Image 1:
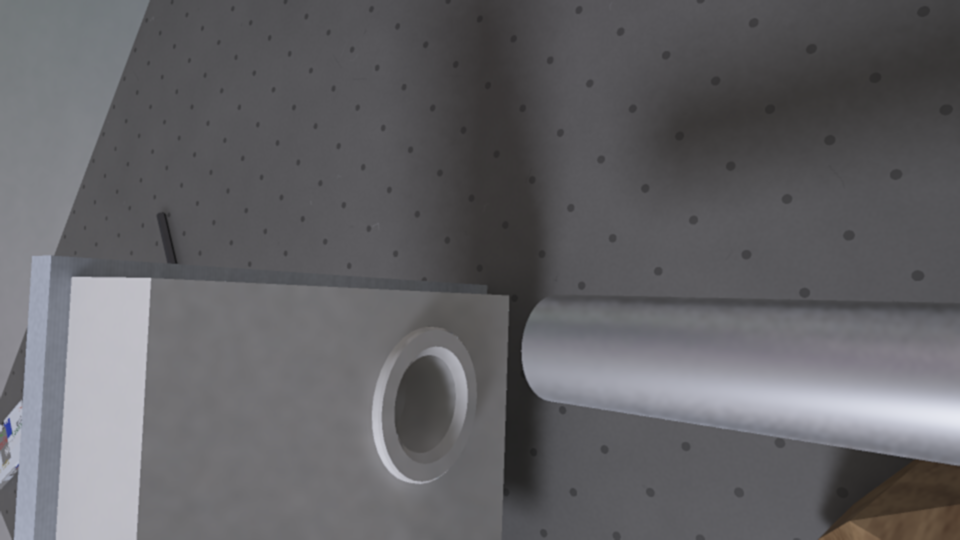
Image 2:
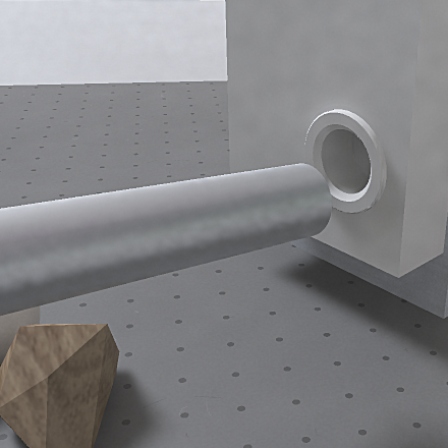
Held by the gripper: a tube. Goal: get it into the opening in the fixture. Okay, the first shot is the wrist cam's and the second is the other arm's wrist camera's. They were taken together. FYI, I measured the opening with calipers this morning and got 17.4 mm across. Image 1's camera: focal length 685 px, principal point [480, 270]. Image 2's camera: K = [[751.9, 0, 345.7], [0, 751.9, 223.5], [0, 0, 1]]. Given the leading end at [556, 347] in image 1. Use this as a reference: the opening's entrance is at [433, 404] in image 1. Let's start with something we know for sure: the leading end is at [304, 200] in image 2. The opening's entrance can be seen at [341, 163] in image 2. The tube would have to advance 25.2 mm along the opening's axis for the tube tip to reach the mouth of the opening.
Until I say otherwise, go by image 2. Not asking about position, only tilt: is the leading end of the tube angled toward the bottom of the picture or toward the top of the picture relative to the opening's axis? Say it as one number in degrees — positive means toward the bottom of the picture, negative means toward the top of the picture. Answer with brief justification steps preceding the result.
Leading end at [304, 200]
50 mm back along its center line: [107, 240]
If it were straight, that would be at [108, 277]
The difference has a component of 35.6 px toward the top of the picture
At about 5.6 px/mm, that's 35.6 / 5.6 = 6.4 mm
Its tail end leans asin(6.4 / 50) = 7° that way, so its leading end points toward the bottom of the picture
So: 7

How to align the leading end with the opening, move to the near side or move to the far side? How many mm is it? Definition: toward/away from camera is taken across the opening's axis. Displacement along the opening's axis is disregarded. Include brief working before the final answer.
Image 2: leading end at [304, 200], opening at [341, 163]
Image 1: leading end at [556, 347], opening at [433, 404]
Let g be the gap along the axis, d the offset away from image 2's camera, and s the offset downward in image 2
s ≈ 5.1 mm
In image 2 it looks 10.6 mm out along the axis: 0.72 g + 0.69 d - 0.01 s = 10.6
In image 1 it looks -11.4 mm across the axis (down is positive): 0.73 d - 0.68 s = -11.4
Solving: g = 25.2 mm, d = -10.9 mm
So: far side, 10.9 mm

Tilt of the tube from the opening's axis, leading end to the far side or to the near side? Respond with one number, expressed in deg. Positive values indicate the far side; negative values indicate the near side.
5
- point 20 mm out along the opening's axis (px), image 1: [529, 418]
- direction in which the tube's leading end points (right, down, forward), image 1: [-0.72, 0.01, 0.69]
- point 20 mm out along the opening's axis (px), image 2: [285, 184]
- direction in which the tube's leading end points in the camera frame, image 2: [0.66, -0.16, 0.74]
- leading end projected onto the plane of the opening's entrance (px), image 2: [376, 171]
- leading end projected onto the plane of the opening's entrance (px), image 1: [431, 338]

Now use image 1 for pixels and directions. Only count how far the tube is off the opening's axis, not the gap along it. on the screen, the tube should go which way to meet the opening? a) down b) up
a
